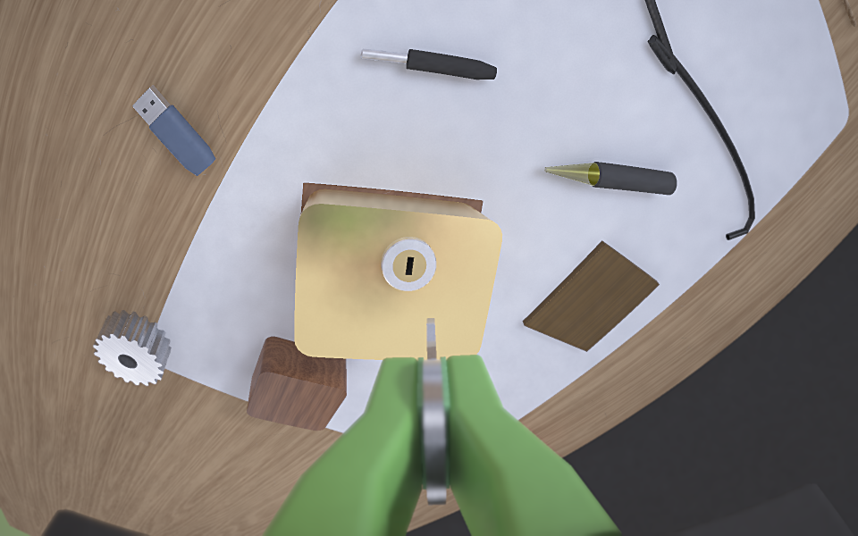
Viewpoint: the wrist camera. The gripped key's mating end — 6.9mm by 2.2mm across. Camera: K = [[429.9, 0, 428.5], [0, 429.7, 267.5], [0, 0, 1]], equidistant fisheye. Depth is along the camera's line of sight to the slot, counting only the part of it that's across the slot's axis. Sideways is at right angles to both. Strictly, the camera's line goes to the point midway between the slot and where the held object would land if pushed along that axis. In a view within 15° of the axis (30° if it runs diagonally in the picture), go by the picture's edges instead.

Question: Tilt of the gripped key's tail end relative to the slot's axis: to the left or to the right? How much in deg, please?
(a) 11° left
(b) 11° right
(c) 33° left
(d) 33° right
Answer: a
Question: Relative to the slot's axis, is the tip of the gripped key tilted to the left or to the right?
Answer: Right
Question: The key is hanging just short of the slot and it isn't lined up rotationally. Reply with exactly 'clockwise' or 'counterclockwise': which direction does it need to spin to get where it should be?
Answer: clockwise
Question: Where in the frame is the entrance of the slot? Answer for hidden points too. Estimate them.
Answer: [409, 266]
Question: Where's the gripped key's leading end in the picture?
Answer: [430, 321]
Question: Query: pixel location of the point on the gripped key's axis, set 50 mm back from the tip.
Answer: [435, 453]
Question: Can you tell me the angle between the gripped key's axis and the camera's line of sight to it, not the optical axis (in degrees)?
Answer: 29°
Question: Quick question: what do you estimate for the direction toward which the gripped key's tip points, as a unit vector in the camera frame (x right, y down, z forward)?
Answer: [-0.01, -0.38, 0.93]
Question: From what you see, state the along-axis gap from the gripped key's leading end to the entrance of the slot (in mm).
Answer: 44.9 mm
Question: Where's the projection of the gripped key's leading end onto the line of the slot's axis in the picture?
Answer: [434, 317]
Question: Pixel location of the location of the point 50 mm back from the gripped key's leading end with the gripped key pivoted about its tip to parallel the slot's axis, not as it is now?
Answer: [485, 439]
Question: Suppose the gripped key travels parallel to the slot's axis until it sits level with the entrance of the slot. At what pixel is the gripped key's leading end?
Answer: [406, 269]
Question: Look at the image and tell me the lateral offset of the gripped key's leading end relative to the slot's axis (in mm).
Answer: 1.5 mm
